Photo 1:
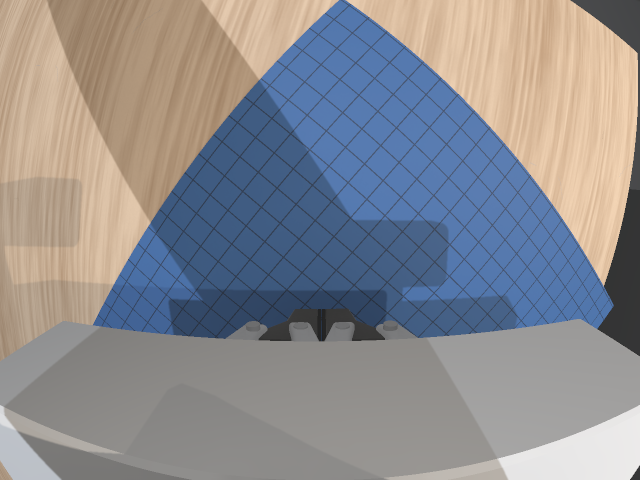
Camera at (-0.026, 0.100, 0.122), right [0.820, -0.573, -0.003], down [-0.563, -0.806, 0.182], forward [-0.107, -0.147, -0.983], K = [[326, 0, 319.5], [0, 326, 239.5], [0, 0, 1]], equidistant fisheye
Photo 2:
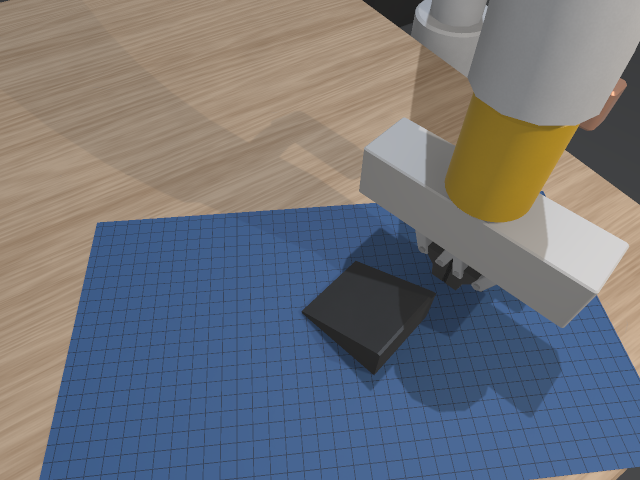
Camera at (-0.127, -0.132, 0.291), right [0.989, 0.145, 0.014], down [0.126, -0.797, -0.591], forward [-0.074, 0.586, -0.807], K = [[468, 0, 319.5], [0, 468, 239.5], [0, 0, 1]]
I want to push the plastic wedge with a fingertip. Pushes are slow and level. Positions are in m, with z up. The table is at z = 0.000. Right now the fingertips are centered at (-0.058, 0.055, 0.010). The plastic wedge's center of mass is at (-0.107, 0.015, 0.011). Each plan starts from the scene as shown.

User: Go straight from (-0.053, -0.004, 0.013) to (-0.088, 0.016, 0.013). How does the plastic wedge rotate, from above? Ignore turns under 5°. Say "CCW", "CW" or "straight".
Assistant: CCW

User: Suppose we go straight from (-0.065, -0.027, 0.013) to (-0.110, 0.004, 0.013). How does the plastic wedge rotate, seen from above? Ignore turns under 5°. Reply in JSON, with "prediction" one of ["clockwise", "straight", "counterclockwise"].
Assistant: {"prediction": "clockwise"}

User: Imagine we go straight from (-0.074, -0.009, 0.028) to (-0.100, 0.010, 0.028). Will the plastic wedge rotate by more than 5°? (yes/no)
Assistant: no

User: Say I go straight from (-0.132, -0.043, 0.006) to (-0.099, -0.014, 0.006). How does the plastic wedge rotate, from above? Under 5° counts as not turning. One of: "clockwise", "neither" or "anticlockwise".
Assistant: anticlockwise

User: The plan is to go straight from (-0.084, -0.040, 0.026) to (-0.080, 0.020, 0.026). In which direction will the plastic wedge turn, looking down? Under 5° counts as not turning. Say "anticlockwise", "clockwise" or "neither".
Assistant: anticlockwise

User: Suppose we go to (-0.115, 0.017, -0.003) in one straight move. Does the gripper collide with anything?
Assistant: Yes.

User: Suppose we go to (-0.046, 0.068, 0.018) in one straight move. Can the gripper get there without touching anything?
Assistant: Yes
